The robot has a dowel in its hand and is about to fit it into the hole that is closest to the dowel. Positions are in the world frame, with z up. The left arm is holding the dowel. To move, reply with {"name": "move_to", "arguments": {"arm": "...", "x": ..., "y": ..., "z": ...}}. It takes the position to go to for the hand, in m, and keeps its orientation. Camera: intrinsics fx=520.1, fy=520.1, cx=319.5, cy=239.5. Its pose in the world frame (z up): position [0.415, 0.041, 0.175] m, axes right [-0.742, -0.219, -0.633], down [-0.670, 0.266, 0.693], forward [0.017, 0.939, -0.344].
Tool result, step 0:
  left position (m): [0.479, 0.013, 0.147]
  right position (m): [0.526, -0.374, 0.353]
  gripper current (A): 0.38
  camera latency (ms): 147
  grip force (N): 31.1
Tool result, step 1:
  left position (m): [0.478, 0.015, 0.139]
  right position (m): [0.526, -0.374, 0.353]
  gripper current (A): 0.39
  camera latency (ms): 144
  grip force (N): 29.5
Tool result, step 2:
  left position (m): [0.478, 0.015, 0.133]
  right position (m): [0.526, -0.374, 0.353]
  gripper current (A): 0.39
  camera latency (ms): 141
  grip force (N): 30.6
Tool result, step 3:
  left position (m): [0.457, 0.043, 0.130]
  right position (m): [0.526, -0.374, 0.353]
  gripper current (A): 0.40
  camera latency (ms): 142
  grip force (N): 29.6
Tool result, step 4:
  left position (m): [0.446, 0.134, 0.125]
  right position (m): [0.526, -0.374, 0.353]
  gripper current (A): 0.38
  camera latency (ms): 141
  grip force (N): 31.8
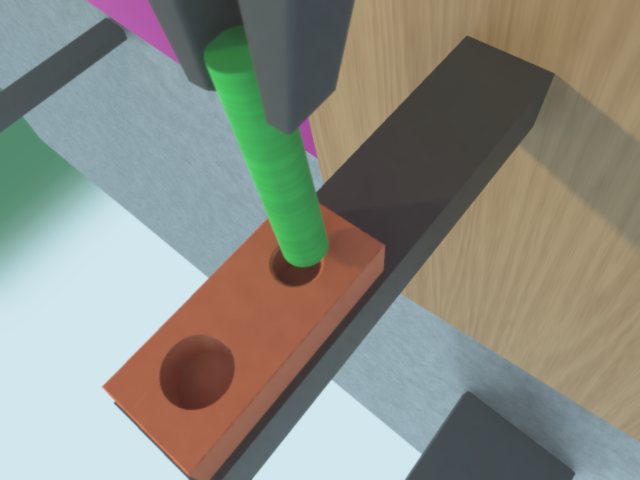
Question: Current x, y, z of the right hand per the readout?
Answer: [0.526, -0.374, 0.353]

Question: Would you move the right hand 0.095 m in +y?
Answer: {"name": "move_to", "arguments": {"arm": "right", "x": 0.526, "y": -0.279, "z": 0.353}}

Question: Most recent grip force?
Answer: 31.8 N

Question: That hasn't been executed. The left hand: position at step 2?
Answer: [0.478, 0.015, 0.133]

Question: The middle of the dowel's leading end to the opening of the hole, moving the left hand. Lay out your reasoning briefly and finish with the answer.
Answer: Now at [0.446, 0.134, 0.125]
Move by [-0.001, 0.003, 0.004]
x: 0.446 - 0.001 = 0.445
y: 0.134 + 0.003 = 0.137
z: 0.125 + 0.004 = 0.129
=> {"name": "move_to", "arguments": {"arm": "left", "x": 0.445, "y": 0.137, "z": 0.129}}
